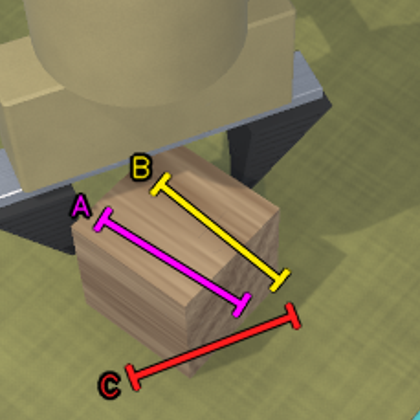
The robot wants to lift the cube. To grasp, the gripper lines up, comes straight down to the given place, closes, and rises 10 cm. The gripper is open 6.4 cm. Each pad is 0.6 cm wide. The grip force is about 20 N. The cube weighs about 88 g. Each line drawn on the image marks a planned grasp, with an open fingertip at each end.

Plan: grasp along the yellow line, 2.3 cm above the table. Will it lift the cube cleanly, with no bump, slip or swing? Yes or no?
Yes
